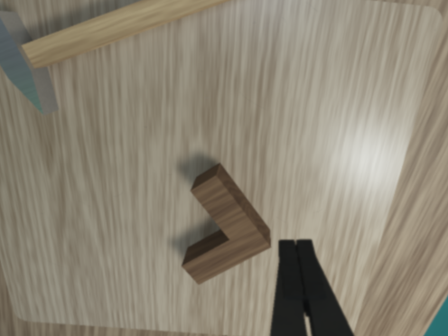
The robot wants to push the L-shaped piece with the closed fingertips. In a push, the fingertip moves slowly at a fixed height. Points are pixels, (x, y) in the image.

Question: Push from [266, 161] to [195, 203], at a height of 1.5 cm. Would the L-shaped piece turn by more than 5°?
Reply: Yes.
